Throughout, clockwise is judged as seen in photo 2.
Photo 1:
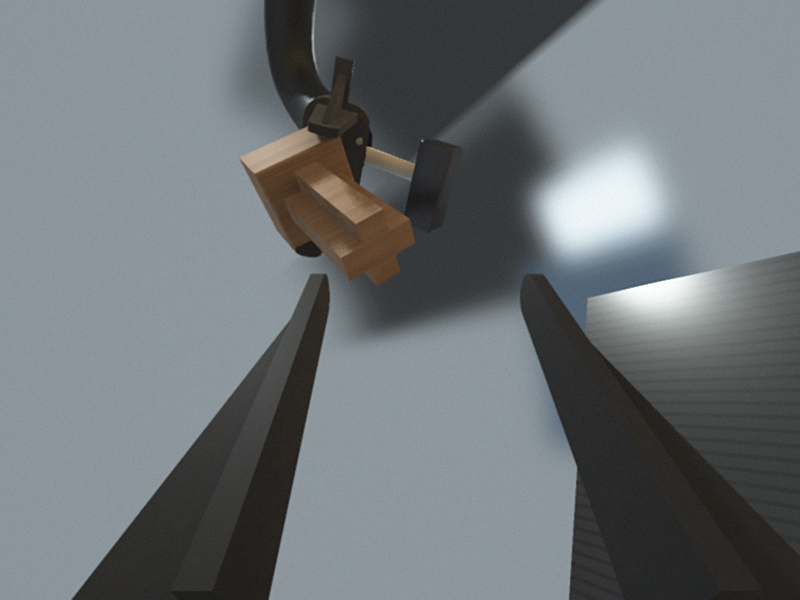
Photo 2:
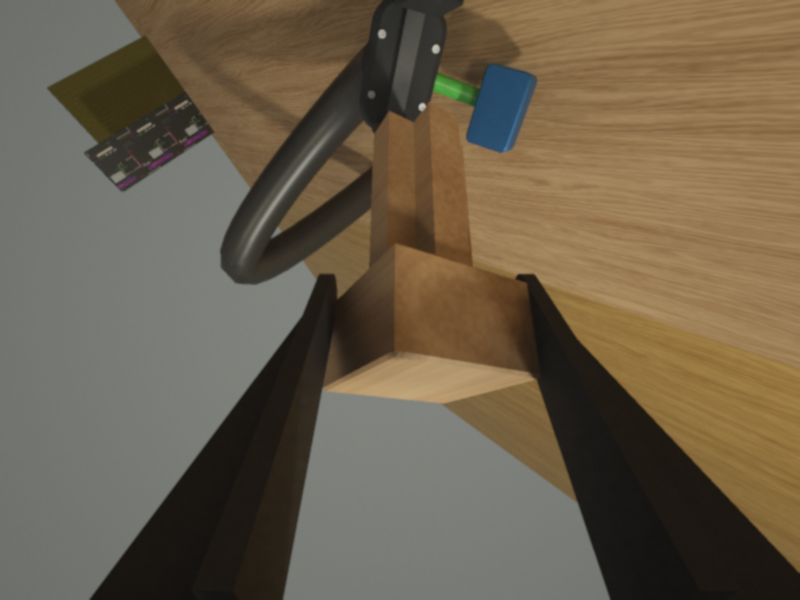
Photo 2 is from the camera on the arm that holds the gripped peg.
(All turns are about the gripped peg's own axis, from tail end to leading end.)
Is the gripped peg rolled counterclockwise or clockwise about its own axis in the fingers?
clockwise

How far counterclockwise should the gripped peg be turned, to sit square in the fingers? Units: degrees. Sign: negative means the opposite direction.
30
